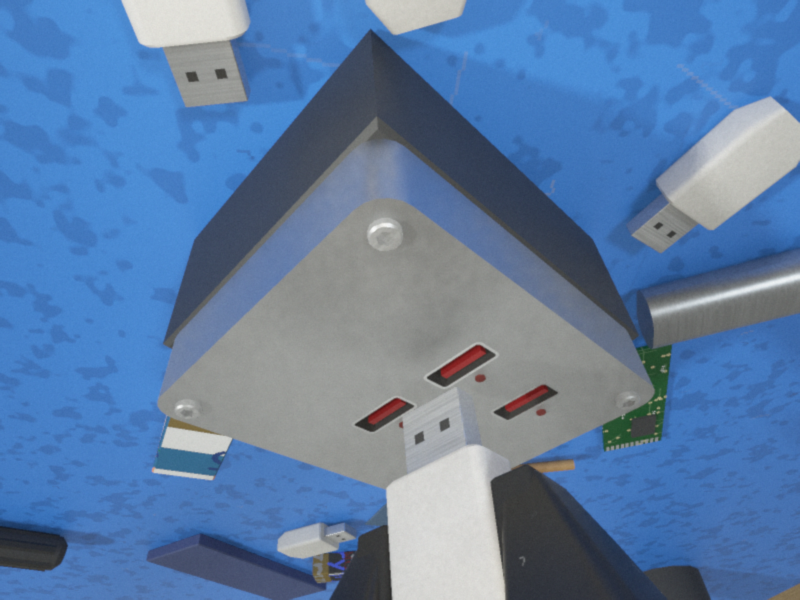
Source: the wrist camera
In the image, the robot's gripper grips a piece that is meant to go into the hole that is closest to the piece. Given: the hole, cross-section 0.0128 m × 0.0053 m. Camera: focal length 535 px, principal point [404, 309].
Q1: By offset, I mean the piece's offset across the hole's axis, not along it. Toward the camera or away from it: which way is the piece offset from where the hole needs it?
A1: Toward
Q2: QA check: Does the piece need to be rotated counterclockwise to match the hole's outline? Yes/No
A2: Yes
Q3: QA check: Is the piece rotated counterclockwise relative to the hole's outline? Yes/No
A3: No
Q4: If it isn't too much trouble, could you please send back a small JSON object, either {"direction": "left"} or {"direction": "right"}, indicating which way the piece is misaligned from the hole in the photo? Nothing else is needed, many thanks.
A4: {"direction": "left"}
